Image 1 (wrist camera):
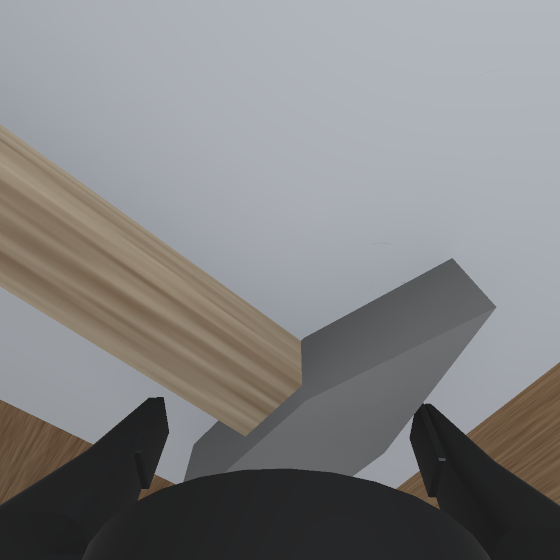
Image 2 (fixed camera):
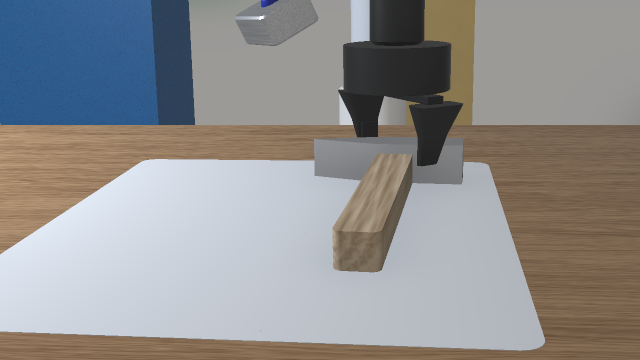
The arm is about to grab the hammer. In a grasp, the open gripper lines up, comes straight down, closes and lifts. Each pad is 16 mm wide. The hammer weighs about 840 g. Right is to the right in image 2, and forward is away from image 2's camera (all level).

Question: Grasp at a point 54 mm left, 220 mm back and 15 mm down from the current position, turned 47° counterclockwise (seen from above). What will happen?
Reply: It slips out as the fingers close.
